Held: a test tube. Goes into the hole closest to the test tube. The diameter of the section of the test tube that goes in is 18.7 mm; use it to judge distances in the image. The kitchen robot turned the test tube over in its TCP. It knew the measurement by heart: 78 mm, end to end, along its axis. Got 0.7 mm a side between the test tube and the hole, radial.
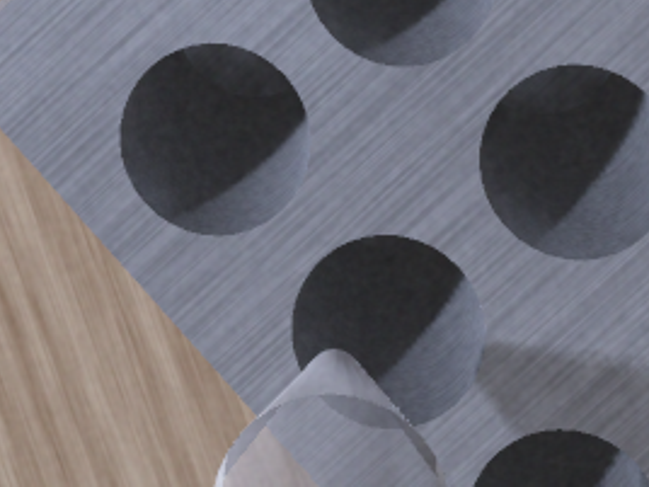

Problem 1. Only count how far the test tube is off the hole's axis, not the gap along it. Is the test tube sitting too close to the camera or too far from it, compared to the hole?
Too close
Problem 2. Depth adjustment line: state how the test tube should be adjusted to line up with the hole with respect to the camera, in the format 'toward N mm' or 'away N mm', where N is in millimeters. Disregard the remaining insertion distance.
away 5.3 mm
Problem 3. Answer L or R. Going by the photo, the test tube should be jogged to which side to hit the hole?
R
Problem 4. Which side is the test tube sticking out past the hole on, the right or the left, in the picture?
left
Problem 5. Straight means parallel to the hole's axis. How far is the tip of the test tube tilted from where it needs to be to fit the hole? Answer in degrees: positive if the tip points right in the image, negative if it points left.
-2°
